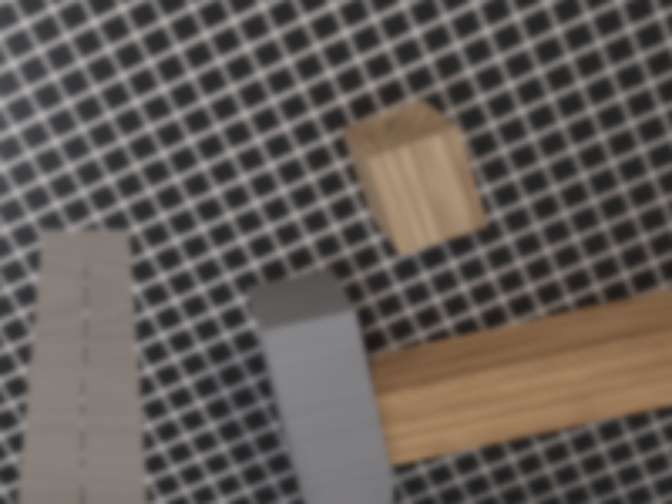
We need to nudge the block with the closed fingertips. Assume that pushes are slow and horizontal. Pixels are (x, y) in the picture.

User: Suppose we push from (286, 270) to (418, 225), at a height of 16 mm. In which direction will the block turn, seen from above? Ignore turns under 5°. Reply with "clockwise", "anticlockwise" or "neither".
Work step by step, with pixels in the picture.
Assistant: In the picture, it goes mostly right.
The center of mass is at (411, 174).
The push's line passes below the center of mass.
Pushing right, below the center of mass, turns it counterclockwise.
Answer: anticlockwise
